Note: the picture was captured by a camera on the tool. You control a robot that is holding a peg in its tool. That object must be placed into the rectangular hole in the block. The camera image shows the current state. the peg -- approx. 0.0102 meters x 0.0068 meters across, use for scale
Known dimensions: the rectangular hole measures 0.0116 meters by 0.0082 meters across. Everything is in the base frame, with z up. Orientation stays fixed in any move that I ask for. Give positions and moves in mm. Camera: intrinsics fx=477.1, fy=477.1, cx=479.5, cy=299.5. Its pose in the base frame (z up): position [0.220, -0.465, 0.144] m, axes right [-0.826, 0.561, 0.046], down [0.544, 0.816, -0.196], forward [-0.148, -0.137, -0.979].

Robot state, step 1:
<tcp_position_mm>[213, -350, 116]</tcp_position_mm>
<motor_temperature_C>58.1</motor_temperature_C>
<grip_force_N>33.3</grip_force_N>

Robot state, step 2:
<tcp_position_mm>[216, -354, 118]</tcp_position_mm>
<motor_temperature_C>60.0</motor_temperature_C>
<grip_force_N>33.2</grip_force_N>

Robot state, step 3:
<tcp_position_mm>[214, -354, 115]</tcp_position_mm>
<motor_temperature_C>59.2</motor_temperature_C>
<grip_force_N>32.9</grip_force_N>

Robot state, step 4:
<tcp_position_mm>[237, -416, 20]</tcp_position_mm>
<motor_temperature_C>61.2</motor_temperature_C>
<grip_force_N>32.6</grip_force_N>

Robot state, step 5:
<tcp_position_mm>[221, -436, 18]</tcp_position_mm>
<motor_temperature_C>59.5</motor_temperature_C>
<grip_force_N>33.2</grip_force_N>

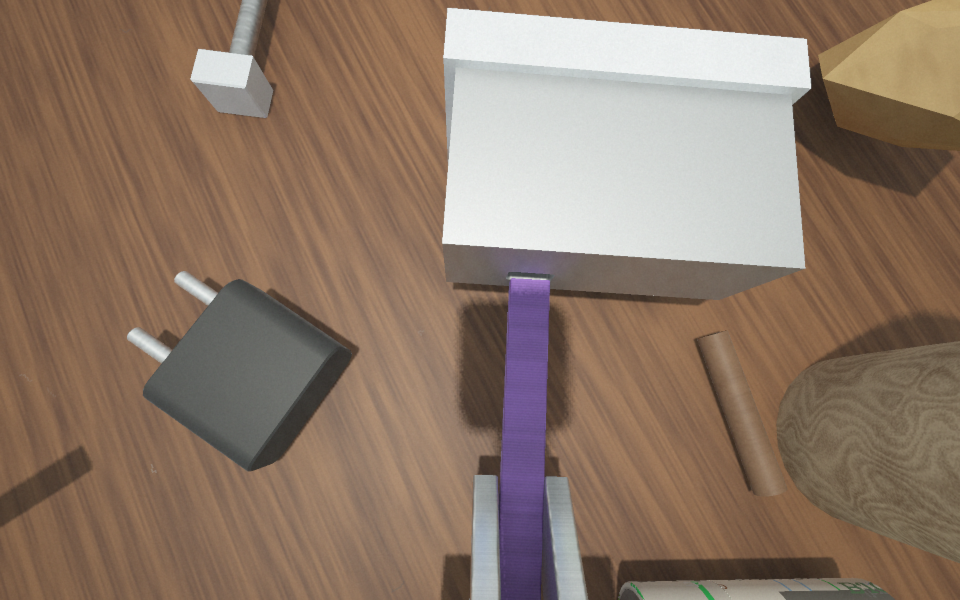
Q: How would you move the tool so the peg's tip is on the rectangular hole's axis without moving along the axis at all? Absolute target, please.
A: [221, -436, 23]
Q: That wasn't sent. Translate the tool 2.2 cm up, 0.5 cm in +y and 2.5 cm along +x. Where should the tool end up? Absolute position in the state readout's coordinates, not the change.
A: [246, -431, 40]
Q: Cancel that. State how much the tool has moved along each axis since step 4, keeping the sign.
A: [-16, -20, -2]
